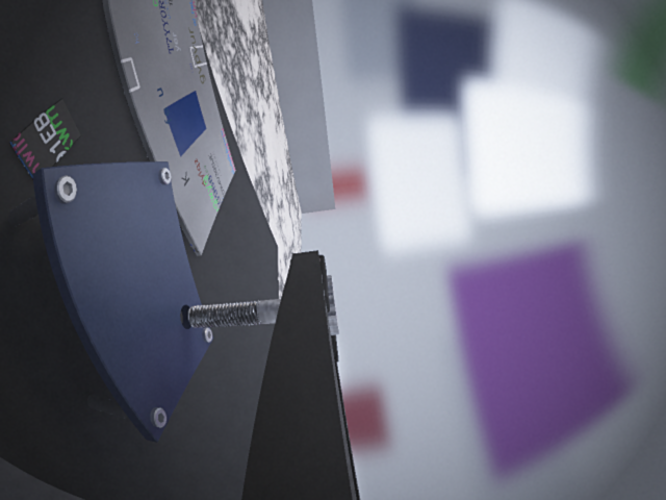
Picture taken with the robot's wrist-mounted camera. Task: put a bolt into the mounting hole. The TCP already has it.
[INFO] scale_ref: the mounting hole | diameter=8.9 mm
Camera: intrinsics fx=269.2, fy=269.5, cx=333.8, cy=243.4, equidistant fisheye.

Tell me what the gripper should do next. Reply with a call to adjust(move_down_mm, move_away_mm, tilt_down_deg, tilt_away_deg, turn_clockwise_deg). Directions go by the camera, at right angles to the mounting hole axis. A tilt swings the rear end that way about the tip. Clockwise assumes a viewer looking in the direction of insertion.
adjust(-0.1, 0.1, 0, 0, 0)
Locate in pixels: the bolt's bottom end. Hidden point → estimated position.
(193, 317)
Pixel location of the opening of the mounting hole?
(186, 317)
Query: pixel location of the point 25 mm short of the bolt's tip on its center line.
(258, 312)
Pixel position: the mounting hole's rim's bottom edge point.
(188, 329)
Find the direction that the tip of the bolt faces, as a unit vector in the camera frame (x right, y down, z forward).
[-0.99, 0.13, -0.01]
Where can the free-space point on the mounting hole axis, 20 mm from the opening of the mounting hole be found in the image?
(236, 314)
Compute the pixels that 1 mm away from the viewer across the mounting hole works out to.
1.4
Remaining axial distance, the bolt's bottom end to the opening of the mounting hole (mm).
2.8 mm
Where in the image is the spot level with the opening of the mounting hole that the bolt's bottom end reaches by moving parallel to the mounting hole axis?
(186, 317)
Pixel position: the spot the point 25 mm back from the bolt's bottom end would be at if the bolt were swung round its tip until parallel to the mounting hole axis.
(258, 312)
